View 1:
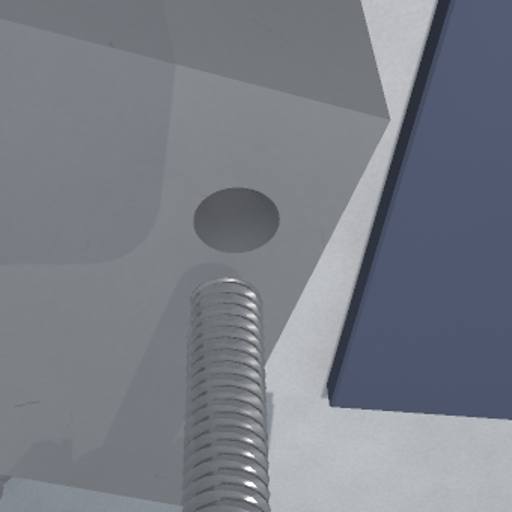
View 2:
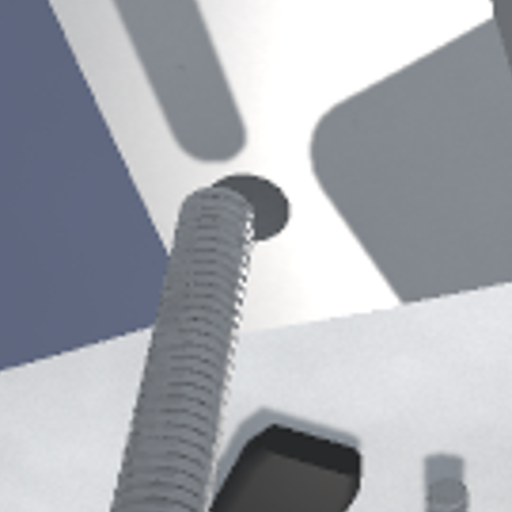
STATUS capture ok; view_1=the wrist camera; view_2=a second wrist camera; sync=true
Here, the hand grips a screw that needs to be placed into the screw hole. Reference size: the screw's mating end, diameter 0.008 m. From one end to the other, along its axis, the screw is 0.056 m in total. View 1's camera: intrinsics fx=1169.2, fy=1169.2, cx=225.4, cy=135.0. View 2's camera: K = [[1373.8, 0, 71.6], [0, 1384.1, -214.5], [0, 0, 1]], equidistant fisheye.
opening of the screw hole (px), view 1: [236, 221]
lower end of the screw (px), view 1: [225, 301]
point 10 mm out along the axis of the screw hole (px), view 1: [240, 285]
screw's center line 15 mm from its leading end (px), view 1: [225, 409]
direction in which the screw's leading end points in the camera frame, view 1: [0.00, -0.58, 0.82]
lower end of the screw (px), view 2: [217, 214]
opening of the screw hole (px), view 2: [246, 208]
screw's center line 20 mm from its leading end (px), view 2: [191, 352]
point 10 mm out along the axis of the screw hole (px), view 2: [233, 269]
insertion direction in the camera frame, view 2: [0.24, -0.37, 0.90]
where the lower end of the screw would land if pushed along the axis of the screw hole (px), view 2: [228, 171]
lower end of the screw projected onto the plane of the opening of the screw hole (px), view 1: [223, 255]
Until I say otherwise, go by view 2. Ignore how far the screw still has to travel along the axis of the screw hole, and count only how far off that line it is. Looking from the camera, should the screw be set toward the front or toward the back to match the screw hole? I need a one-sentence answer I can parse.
It should be set toward the back.
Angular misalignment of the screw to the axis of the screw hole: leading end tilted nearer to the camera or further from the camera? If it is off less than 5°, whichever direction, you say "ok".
ok
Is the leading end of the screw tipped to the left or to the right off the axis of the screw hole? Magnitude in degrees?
left, 2°
